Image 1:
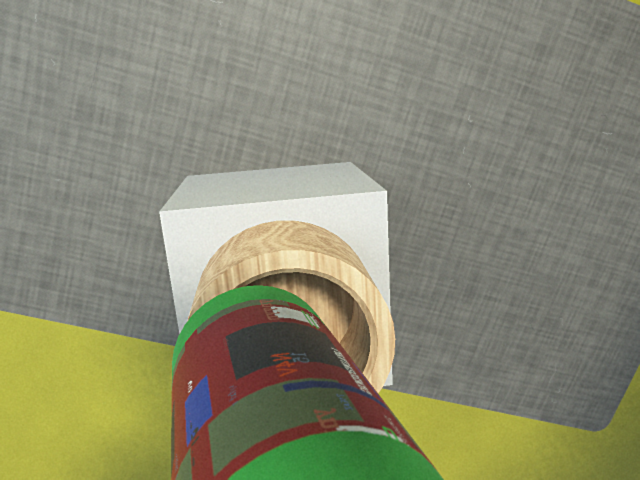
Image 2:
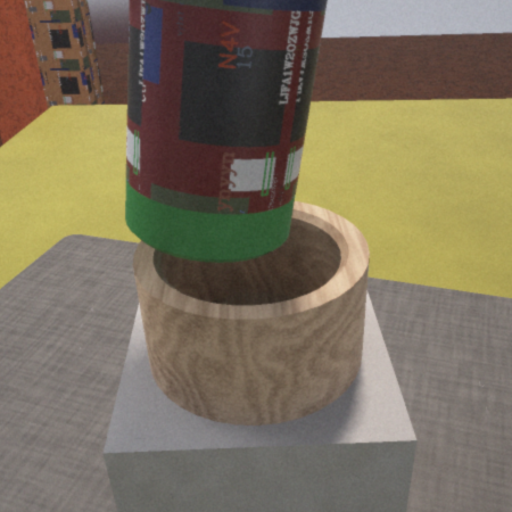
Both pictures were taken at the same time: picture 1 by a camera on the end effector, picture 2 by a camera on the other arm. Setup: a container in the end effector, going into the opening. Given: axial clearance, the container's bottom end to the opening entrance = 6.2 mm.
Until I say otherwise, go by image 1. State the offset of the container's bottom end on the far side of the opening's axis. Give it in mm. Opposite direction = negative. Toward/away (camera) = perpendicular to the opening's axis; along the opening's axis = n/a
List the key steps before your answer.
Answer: Image 1: leading end at (252, 357), opening at (291, 351)
Image 2: leading end at (207, 227), opening at (250, 248)
Let g be the gap along the axis, d the offset away from image 1's camera, and s the offset to the right in image 1
s ≈ -12.0 mm
In image 1 it looks 0.2 mm out along the axis: 0.49 g + 0.87 d + 0.07 s = 0.2
In image 2 it looks 6.8 mm out along the axis: 0.86 g - 0.5 d - 0.02 s = 6.8
Solving: g = 6.3 mm, d = -2.3 mm
Answer: -2.3
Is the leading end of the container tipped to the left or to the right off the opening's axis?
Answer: left
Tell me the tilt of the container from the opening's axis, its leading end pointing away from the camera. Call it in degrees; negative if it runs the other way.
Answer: 4
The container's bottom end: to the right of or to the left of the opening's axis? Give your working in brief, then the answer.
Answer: Leading end at (252, 357), opening at (291, 351)
Gap along the axis ≈ 6.2 mm
Pushed straight in, it lands at (252, 347)
Its miss has a component of 38.4 px to the left
Scale that way ≈ 3.22 px/mm
Offset = 38.4 / 3.22 = 11.9 mm
Answer: left
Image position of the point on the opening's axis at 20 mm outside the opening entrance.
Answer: (295, 386)
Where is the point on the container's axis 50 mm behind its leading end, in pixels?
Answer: (287, 460)
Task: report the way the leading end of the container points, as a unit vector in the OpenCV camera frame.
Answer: [-0.27, -0.21, 0.94]
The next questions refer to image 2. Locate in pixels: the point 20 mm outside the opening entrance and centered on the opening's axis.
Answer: (247, 184)
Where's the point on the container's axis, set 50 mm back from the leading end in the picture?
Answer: (224, 43)
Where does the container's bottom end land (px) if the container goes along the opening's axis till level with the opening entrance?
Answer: (209, 245)
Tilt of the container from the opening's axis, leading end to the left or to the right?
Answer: left
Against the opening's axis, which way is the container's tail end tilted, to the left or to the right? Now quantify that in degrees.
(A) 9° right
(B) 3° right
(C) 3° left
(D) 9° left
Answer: A
